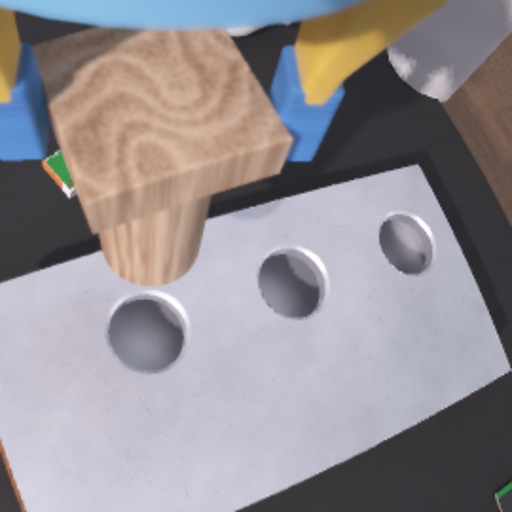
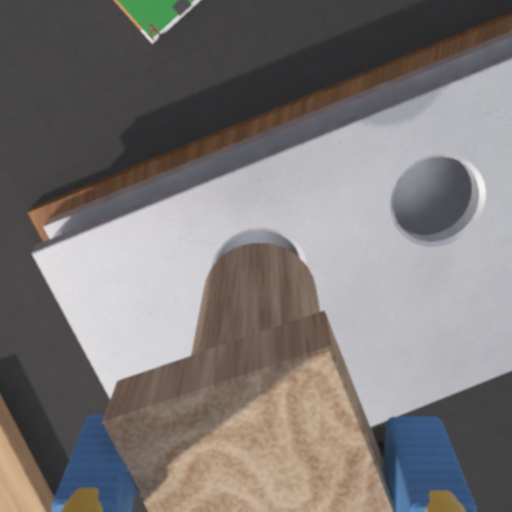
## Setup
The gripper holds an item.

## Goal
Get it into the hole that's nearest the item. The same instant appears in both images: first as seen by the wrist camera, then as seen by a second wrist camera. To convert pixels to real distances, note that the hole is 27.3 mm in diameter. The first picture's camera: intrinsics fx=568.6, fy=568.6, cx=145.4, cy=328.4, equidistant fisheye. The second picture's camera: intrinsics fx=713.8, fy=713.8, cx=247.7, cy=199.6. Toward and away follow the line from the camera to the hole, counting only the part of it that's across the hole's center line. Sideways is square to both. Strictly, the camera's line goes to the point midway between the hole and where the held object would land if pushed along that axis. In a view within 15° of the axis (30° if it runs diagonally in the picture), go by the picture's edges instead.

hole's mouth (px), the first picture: (148, 331)
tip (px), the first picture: (150, 240)
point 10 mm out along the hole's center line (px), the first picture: (152, 323)
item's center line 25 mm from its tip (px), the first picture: (151, 196)
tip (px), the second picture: (259, 295)
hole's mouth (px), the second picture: (259, 273)
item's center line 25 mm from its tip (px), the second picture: (259, 348)
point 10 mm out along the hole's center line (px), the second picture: (263, 287)
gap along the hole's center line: 45.0 mm
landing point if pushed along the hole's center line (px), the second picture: (240, 230)
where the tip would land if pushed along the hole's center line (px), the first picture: (132, 290)

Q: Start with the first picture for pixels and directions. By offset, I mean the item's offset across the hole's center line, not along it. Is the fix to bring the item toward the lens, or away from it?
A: Toward the lens, 11.1 mm.

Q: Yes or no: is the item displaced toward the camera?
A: No

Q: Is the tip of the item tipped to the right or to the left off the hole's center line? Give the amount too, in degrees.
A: 7° right

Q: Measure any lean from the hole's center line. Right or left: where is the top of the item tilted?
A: left

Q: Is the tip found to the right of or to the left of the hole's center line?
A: left

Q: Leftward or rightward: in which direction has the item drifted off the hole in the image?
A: Leftward

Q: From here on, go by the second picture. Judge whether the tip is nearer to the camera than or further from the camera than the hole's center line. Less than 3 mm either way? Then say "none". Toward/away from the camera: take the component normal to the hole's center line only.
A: nearer

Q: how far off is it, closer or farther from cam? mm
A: closer, 15.3 mm
